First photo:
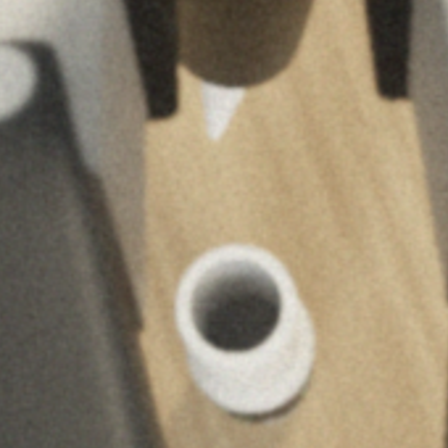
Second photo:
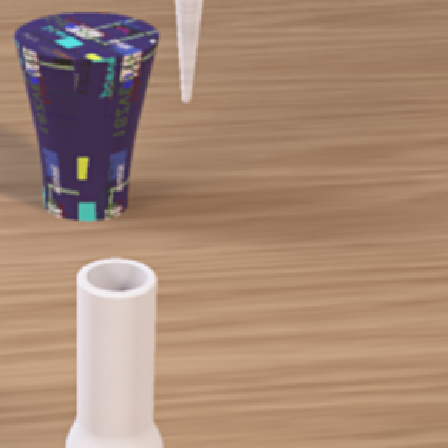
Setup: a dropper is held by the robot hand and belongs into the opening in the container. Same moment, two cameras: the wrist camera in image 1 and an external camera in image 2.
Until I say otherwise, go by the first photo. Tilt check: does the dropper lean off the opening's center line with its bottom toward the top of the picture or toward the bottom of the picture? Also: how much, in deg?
down, 1°

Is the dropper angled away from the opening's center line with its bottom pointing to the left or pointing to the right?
left

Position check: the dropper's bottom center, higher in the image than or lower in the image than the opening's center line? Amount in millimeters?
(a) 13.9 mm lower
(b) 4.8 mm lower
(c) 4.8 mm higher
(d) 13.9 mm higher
d

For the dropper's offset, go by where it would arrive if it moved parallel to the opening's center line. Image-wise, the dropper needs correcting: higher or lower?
Lower

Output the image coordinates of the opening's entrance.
(235, 305)

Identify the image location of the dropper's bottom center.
(214, 132)

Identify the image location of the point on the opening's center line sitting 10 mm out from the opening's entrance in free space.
(231, 294)

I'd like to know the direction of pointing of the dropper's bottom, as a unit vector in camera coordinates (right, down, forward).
[-0.09, 0.41, 0.91]

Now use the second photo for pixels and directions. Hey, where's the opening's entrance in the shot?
(116, 276)

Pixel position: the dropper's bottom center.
(186, 100)

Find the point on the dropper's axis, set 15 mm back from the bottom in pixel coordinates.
(188, 34)

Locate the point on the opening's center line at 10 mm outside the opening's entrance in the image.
(117, 235)

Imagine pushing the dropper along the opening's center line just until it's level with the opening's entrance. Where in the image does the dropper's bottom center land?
(180, 281)

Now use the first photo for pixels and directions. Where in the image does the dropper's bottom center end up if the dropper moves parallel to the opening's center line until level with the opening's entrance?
(234, 209)

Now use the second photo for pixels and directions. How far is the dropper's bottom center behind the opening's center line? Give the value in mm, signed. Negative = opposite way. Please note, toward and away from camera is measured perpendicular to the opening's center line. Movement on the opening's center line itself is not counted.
-1.5

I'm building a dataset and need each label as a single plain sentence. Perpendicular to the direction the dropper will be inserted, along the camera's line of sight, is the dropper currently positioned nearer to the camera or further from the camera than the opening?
It is positioned nearer to the camera.

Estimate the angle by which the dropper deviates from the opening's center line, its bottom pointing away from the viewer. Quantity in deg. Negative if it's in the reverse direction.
7

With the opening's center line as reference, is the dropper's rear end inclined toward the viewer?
yes
